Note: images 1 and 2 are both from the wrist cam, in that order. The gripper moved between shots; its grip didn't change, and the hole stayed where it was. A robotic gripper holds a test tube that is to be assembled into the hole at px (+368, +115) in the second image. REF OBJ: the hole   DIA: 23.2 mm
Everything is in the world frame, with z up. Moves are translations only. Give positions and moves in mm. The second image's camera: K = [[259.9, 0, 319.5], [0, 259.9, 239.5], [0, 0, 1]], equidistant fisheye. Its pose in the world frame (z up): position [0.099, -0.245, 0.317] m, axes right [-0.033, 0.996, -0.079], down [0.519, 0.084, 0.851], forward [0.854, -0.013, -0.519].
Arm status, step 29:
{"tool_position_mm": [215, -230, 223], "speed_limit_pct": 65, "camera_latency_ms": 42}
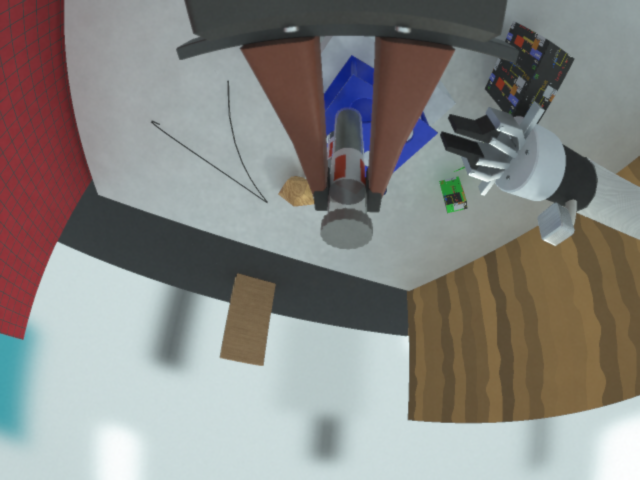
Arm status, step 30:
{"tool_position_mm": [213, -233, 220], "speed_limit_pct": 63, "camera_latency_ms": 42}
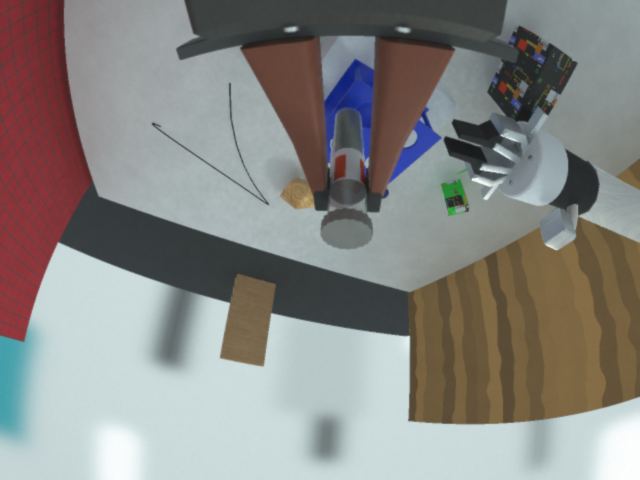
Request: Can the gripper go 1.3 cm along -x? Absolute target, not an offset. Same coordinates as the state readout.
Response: [200, -233, 220]
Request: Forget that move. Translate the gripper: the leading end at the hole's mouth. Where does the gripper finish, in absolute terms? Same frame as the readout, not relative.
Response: [213, -217, 213]
